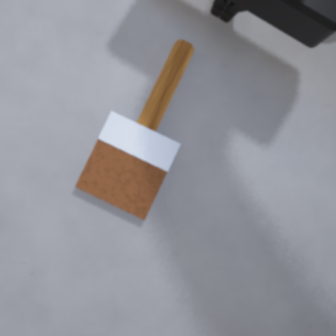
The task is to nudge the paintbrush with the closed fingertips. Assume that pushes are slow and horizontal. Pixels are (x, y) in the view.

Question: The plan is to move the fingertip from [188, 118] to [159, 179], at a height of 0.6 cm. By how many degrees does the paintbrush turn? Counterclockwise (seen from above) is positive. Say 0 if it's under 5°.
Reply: -32

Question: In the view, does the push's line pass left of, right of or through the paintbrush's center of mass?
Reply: Right of it

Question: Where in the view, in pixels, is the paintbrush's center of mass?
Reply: [139, 140]

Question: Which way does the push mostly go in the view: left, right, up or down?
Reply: down
